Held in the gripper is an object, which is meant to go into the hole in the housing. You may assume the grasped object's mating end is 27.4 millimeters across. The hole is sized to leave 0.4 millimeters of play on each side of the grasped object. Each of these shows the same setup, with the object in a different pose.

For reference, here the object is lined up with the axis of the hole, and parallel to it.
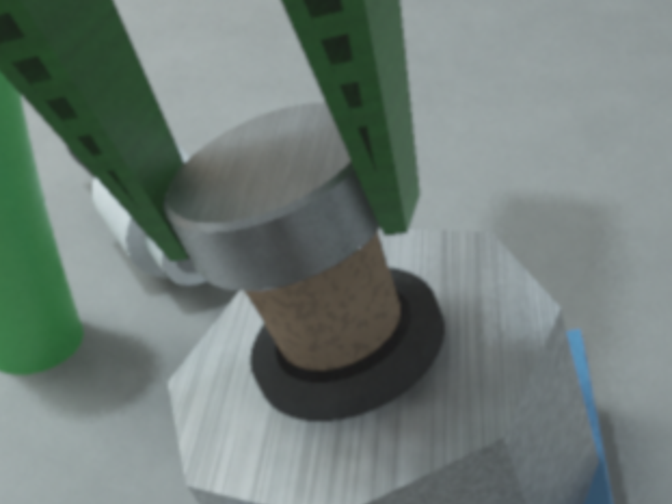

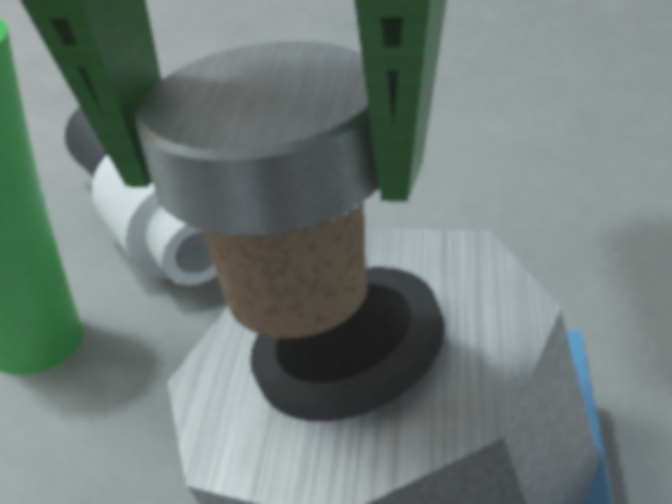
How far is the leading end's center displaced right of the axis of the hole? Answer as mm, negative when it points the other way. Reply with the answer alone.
-4.6
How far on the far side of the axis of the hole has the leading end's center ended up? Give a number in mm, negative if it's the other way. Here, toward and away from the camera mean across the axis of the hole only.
-8.4
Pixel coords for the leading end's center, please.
(297, 291)
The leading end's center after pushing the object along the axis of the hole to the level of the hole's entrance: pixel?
(331, 365)

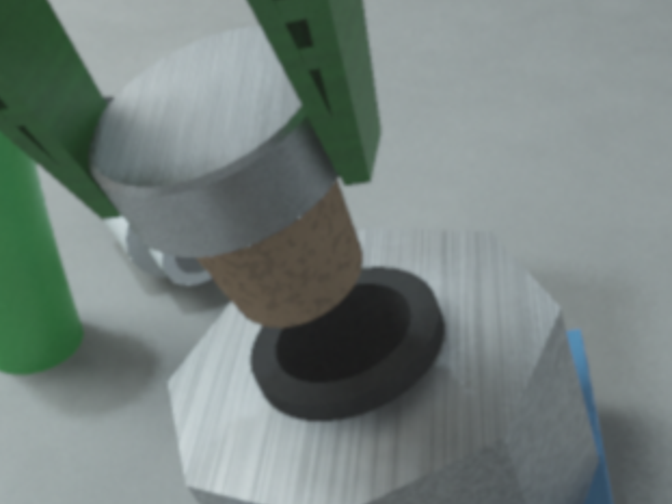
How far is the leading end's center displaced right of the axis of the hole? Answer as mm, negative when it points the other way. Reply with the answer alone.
-3.1
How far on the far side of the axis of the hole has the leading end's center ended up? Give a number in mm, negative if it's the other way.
-6.1
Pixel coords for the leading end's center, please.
(297, 272)
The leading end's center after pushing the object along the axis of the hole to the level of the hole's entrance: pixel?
(335, 354)

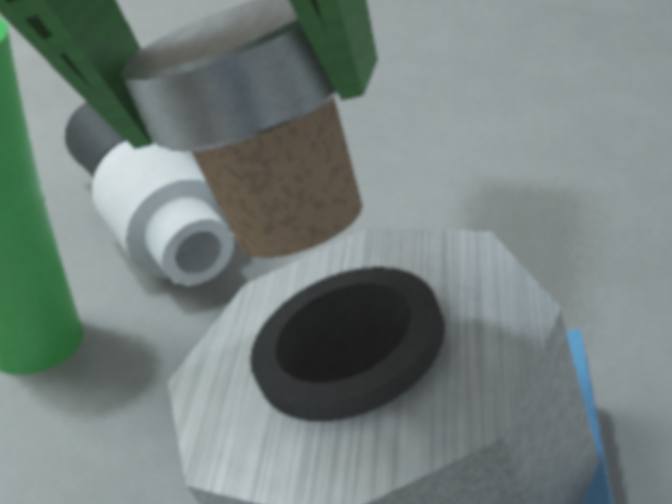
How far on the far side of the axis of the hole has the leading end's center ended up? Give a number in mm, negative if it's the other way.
7.9
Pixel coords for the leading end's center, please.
(301, 223)
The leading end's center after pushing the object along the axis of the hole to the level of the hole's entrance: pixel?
(337, 306)

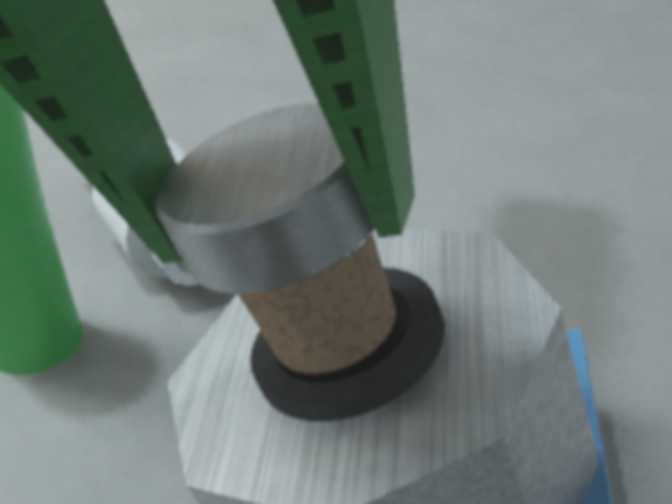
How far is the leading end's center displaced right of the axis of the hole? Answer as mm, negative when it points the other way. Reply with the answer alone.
-1.2
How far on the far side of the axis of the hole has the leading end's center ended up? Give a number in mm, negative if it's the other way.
-1.6
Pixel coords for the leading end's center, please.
(334, 326)
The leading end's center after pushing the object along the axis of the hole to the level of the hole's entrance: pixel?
(338, 337)

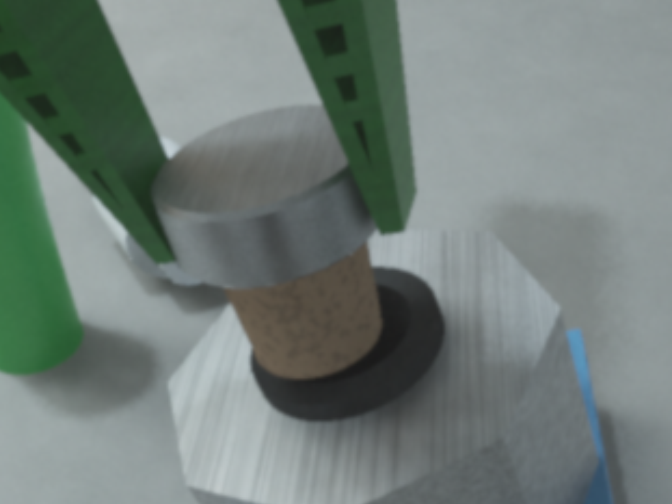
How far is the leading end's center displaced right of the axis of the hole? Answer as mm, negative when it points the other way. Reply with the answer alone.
-4.6
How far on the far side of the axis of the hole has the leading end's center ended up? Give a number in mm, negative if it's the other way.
-3.9
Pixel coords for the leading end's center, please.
(317, 334)
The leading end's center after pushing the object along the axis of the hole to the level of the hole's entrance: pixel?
(325, 351)

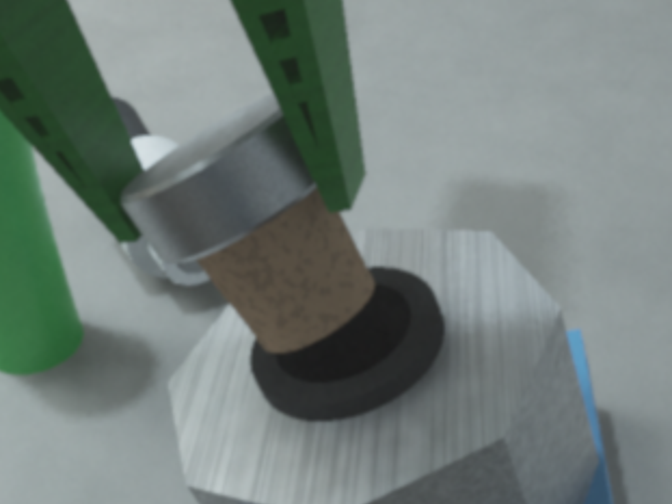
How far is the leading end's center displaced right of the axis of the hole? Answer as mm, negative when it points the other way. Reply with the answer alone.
-2.8
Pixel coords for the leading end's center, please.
(318, 312)
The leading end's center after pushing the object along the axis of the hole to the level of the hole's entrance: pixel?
(329, 336)

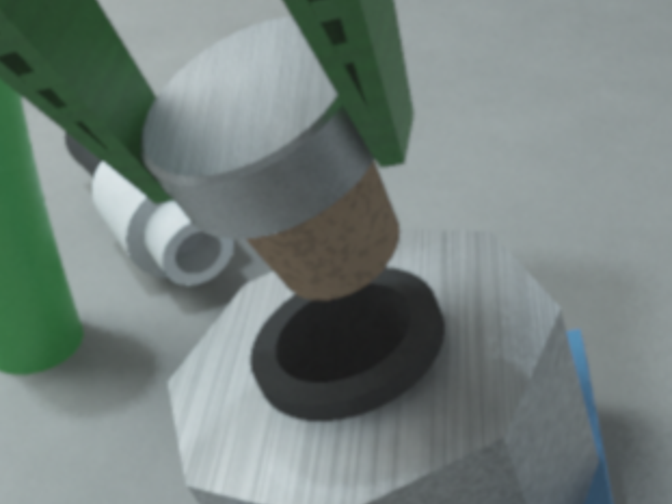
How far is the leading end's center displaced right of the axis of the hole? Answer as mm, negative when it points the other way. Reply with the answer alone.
5.7
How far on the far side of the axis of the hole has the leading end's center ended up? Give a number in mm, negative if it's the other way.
2.1
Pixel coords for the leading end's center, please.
(338, 246)
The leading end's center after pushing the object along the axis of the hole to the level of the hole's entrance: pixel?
(366, 312)
